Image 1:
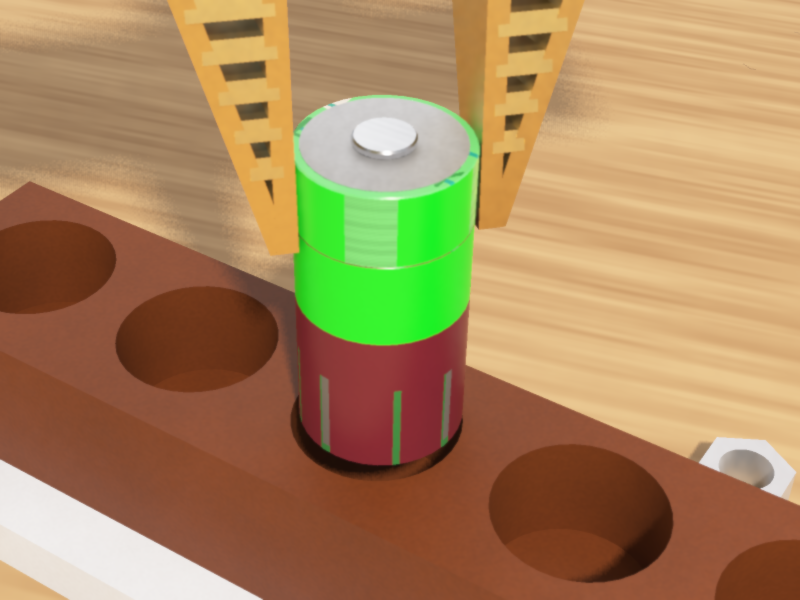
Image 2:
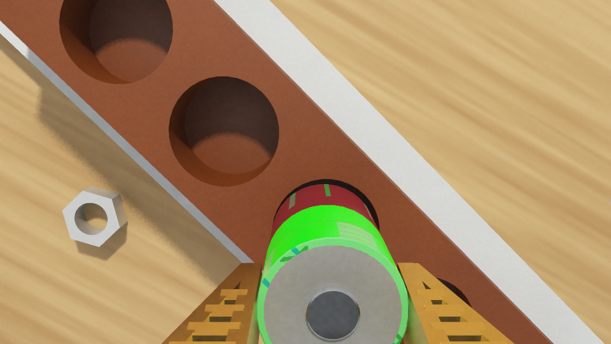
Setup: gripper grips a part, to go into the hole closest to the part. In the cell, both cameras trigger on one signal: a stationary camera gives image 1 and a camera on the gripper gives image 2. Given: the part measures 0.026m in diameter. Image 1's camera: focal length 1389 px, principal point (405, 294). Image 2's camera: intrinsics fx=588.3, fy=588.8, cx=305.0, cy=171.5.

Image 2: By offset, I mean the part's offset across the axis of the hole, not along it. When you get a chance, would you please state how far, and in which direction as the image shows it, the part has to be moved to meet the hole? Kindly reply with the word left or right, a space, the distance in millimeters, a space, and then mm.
right 0.7 mm
